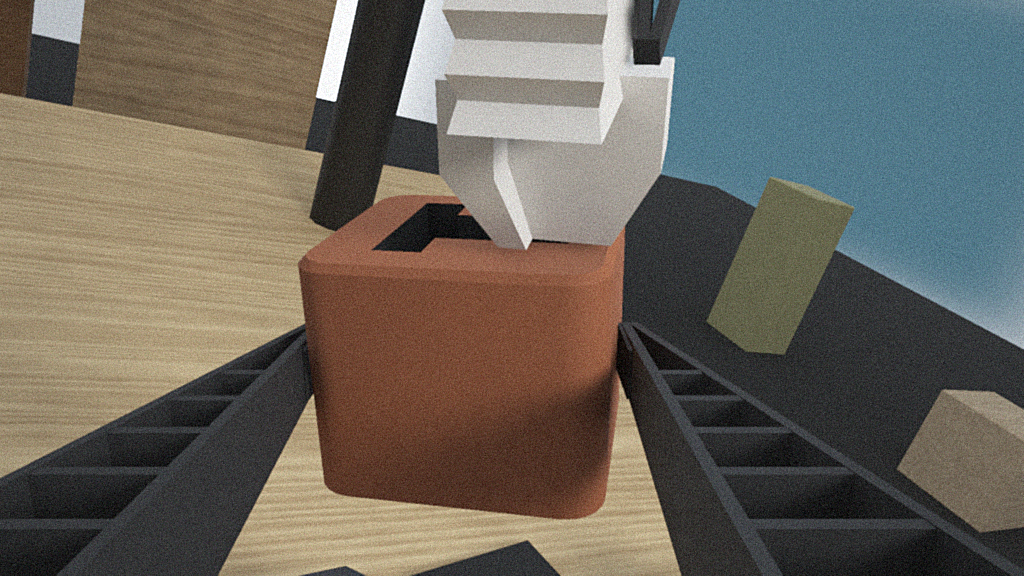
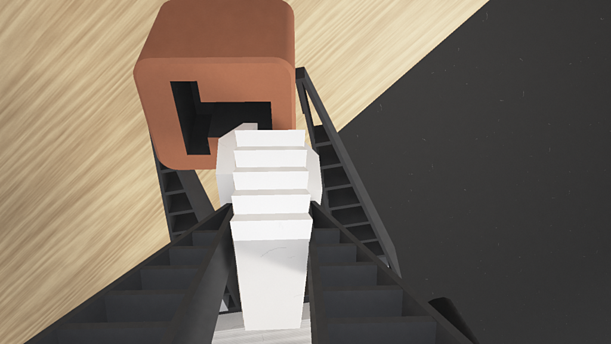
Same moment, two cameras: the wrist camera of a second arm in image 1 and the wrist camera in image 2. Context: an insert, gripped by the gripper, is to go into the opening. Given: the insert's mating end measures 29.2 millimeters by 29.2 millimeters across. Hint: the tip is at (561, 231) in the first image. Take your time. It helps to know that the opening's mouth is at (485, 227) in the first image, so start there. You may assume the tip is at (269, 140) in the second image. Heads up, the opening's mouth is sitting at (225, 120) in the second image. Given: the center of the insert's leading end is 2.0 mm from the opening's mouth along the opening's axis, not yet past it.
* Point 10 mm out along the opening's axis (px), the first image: (483, 168)
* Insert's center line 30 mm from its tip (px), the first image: (567, 31)
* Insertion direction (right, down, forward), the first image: [0.02, 0.94, 0.35]
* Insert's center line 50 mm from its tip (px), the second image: (272, 281)
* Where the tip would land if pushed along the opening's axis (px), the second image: (270, 136)
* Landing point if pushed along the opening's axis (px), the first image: (561, 243)
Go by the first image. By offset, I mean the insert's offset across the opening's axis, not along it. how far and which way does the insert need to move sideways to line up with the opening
12 mm left
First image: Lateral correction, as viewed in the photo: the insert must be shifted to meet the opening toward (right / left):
Left
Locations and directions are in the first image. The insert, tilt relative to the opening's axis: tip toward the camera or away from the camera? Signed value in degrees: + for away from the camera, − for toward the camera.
6.7
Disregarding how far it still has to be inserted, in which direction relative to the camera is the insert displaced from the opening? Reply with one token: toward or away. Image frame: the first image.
toward
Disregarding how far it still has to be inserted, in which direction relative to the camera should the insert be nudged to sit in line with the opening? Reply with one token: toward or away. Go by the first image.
away
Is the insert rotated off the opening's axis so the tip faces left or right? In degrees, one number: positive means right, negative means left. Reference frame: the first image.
-0.9
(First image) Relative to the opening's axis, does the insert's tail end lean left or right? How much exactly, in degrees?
Right, 0.9°
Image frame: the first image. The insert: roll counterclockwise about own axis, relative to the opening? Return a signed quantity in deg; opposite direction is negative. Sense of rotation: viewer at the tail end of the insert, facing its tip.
-2.4
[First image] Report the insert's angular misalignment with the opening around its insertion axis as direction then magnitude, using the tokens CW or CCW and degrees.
CW 2.4
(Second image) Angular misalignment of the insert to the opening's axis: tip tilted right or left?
Left
